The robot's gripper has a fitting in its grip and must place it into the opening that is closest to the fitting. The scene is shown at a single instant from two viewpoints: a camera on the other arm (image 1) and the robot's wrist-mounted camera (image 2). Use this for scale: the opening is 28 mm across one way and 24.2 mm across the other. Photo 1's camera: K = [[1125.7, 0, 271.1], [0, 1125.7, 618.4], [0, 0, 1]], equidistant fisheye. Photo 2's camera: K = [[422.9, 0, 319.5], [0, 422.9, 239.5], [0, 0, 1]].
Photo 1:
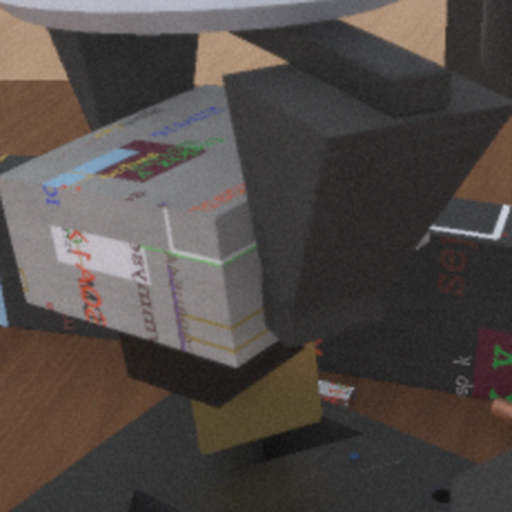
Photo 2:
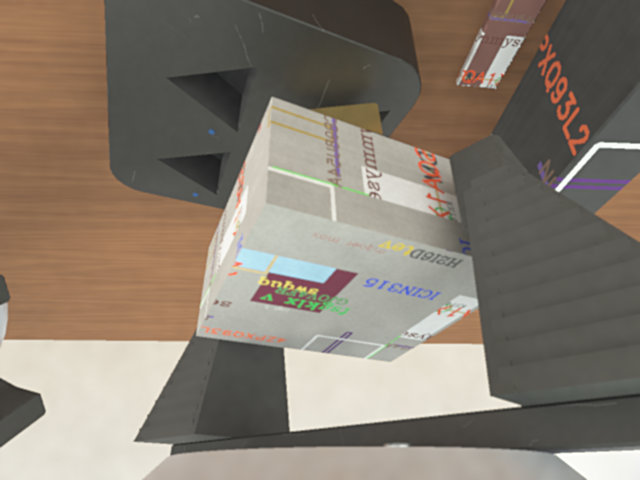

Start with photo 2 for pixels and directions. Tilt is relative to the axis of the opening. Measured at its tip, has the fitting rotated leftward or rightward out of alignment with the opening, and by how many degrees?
Leftward, 2°

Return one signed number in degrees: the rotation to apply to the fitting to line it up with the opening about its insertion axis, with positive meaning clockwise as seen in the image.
-2

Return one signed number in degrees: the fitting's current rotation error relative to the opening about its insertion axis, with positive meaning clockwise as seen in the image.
2

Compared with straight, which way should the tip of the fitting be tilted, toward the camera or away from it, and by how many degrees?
Toward the camera, 5°

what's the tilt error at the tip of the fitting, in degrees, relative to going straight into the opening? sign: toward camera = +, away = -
-5°

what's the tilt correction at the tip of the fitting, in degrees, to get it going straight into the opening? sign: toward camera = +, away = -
+5°

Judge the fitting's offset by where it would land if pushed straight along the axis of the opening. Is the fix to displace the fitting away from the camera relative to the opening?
Yes

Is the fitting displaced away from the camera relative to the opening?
No

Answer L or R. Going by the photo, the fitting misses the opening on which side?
L

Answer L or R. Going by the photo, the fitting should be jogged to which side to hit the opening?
R
